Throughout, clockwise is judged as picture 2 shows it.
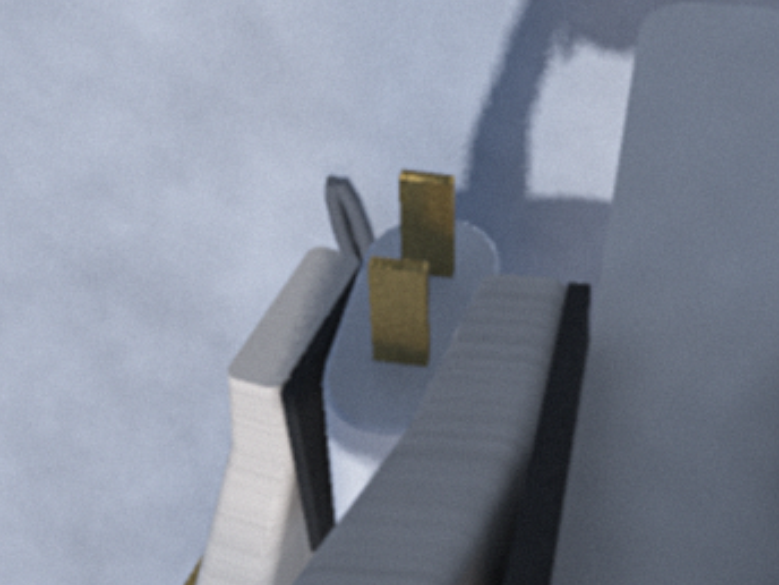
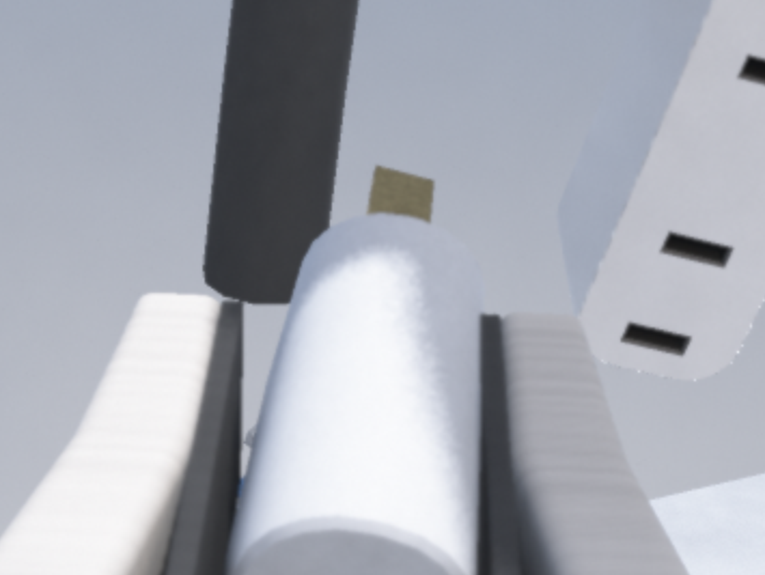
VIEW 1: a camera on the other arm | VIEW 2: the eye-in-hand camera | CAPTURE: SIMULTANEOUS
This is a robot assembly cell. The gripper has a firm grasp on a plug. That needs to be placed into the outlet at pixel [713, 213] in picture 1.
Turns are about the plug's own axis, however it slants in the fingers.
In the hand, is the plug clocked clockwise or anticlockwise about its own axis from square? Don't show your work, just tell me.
clockwise

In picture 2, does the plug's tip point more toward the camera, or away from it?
away
